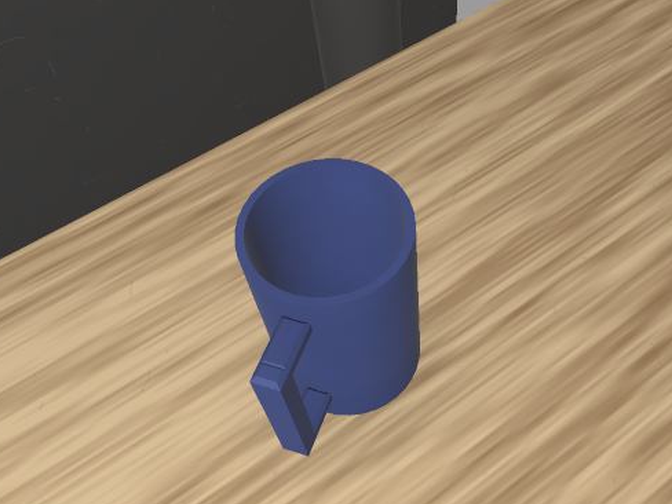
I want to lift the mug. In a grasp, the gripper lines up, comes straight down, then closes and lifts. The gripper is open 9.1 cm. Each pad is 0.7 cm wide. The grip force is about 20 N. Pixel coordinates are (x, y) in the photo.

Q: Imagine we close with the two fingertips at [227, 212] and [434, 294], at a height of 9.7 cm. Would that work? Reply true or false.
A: true
